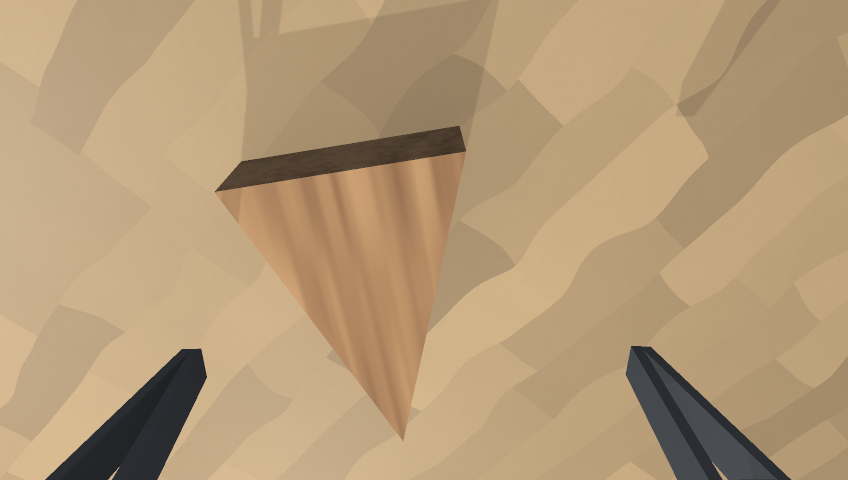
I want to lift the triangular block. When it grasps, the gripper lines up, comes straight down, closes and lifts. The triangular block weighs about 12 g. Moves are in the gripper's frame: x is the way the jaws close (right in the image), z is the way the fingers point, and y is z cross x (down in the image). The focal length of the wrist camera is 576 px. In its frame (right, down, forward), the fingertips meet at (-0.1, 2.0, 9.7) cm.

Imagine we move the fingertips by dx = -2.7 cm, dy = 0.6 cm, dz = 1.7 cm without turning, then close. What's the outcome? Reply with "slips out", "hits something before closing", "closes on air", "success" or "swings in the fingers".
success
